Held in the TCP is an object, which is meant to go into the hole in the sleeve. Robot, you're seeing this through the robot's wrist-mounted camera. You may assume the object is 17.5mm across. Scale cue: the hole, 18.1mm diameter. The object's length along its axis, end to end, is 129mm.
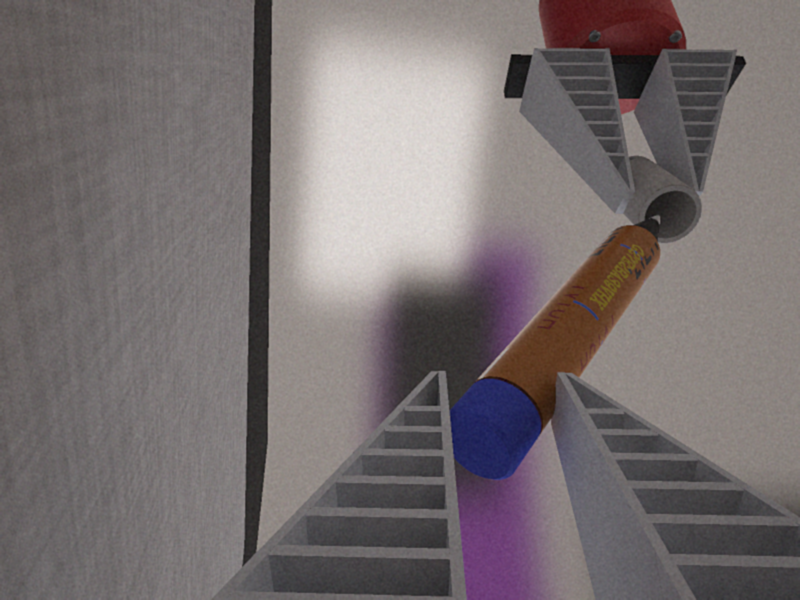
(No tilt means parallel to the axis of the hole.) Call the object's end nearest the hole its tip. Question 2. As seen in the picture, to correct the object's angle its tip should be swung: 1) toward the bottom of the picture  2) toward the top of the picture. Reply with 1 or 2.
1
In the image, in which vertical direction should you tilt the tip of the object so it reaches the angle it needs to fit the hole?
Down
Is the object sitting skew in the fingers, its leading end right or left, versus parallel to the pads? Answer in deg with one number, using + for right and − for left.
34
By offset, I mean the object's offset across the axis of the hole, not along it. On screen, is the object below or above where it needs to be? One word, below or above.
above
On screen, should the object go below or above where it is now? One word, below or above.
below
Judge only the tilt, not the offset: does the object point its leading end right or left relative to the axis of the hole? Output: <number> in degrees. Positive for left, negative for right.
-34
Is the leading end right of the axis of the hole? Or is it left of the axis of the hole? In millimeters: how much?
left, 6.5 mm
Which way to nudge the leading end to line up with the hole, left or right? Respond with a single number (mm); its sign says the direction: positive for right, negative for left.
6.5
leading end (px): [657, 217]
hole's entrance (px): [670, 215]
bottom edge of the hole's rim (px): [664, 238]
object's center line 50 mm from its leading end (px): [609, 278]
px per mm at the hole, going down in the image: 2.7
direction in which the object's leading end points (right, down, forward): [0.59, -0.46, 0.67]
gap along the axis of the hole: 5.1 mm
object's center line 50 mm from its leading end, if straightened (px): [723, 278]
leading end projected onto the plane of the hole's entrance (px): [652, 212]
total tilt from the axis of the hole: 34°
